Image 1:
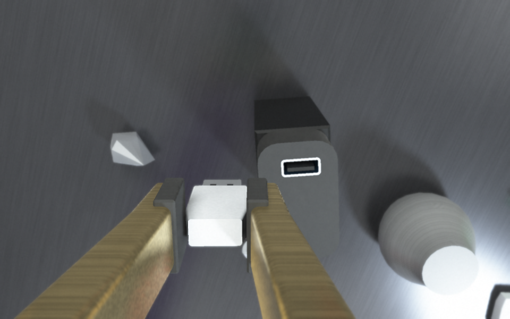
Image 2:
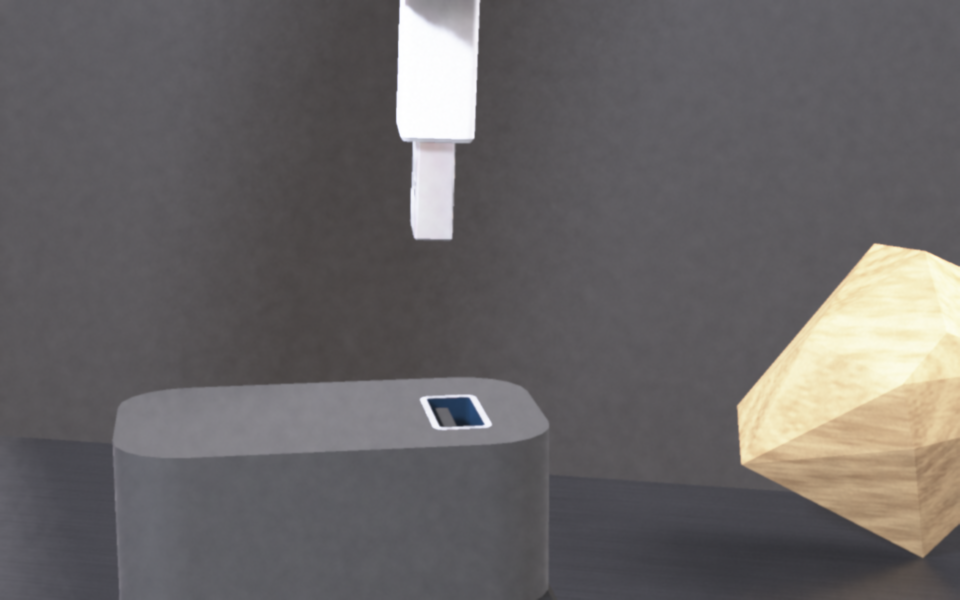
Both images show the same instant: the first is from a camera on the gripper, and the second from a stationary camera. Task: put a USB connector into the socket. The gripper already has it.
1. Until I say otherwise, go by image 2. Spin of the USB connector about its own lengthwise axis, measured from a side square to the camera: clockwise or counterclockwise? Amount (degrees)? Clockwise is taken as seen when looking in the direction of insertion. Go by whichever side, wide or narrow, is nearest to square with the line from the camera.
3° counterclockwise
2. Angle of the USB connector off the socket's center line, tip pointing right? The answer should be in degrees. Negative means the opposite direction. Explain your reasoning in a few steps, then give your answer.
Tip at x=430, y=231
20 mm back along its center line: x=436, y=67
If it were straight, that would be at x=429, y=67
The difference has a component of 7.0 px right
At about 8.33 px/mm, that's 7.0 / 8.33 = 0.8 mm
Its back end leans asin(0.8 / 20) = 2° that way, so its tip points left
So: -2
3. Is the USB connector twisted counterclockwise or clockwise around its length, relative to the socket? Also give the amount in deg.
4° clockwise
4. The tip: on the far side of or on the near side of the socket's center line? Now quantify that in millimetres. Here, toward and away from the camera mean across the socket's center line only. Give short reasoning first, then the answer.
Image 2: tip at x=430, y=231, socket at x=455, y=411
Image 1: tip at x=222, y=186, socket at x=301, y=167
Let g be the gap along the axis, d the offset away from image 2's camera, and s the offset to the right in image 2
s ≈ -2.7 mm
In image 2 it looks 22.0 mm out along the axis: 0.96 g + 0.26 d = 22.0
In image 1 it looks -25.8 mm across the axis (right is positive): -0.93 d + 0.36 s = -25.8
Solving: g = 15.7 mm, d = 26.7 mm
So: 26.7 mm to the far side
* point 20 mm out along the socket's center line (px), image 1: x=307, y=187
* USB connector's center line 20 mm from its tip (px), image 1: x=219, y=208
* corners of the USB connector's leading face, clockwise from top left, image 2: x=410, y=222, x=446, y=223, x=452, y=241, x=414, y=240
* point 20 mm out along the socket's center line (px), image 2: x=454, y=232
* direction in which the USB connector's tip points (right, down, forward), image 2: [-0.04, 0.98, 0.21]
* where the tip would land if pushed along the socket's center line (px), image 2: x=431, y=355
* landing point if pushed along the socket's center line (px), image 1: x=225, y=170
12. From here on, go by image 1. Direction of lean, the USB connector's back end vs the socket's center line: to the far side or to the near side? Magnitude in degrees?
2° to the near side
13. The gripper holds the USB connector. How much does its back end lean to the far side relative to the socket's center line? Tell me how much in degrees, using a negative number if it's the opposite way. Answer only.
-2
